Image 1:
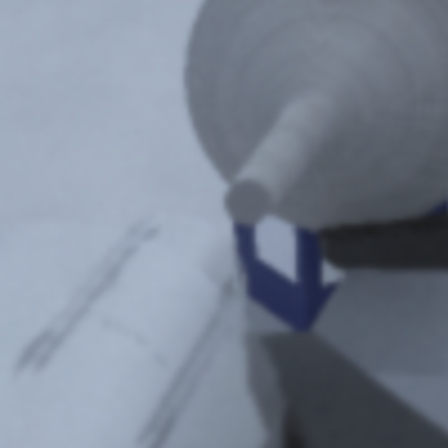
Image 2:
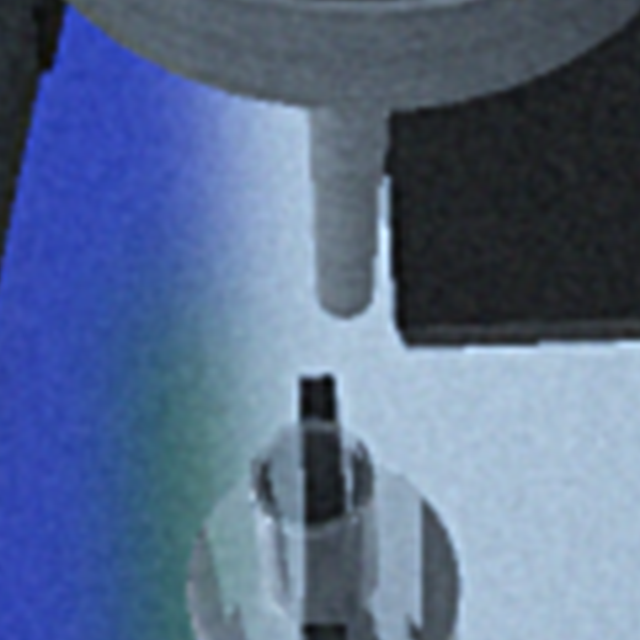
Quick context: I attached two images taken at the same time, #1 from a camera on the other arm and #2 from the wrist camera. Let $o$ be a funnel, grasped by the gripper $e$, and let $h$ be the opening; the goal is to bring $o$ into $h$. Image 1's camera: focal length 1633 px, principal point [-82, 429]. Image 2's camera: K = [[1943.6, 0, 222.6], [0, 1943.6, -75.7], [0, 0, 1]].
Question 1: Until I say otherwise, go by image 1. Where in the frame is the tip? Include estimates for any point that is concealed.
[247, 202]
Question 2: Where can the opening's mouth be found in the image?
[175, 280]
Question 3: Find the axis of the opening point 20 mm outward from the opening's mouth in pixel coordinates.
[222, 212]
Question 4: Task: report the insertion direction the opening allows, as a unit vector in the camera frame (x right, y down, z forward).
[-0.38, 0.43, -0.82]
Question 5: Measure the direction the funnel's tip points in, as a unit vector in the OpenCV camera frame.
[-0.38, 0.40, -0.84]
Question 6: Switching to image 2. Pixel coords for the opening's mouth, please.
[311, 476]
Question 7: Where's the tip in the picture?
[345, 292]
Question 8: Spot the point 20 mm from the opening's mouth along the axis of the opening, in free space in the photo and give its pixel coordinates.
[302, 394]
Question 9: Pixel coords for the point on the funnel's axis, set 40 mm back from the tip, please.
[348, 43]
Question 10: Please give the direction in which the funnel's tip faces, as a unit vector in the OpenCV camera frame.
[0.04, 0.63, 0.77]
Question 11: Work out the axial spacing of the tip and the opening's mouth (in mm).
38.1 mm
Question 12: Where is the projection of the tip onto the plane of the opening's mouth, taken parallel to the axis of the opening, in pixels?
[356, 462]
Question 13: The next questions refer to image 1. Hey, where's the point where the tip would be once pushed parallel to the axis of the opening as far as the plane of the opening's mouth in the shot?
[164, 327]
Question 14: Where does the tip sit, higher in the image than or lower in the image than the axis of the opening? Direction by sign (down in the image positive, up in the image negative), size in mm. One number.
+5.0
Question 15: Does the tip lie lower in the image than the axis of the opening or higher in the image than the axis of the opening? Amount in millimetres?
lower, 5.0 mm
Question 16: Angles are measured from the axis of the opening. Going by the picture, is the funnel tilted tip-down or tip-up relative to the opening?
tip-up
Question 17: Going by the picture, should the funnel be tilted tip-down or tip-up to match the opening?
tip-down
